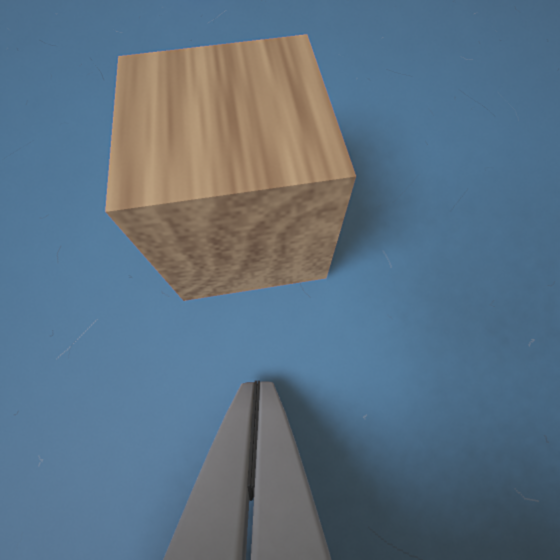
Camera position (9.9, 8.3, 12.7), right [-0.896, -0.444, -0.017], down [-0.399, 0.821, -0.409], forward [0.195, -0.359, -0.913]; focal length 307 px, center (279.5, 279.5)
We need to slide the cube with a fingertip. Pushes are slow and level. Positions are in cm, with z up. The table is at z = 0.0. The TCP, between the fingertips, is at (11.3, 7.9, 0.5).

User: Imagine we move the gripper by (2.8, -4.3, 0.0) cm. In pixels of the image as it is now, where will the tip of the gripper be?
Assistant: (247, 266)

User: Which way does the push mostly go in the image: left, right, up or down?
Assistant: up

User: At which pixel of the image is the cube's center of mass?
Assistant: (237, 183)

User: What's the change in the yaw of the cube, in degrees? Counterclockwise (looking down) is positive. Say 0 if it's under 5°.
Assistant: 0
